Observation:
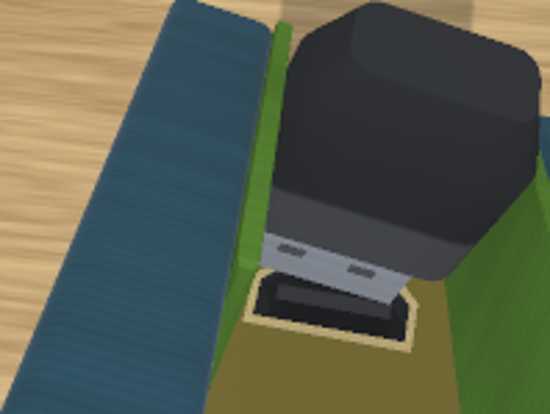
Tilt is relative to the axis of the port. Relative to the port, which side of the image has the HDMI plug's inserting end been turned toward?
Left
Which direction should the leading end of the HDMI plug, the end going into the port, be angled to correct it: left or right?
right
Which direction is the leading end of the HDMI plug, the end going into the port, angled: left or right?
left
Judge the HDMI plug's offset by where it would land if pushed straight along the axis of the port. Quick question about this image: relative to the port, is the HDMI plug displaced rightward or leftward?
It's displaced leftward.
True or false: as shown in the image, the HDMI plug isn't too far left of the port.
False
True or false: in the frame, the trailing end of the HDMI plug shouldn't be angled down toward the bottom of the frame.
False
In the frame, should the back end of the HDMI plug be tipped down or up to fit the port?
down
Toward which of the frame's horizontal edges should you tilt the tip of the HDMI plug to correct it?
Toward the top edge
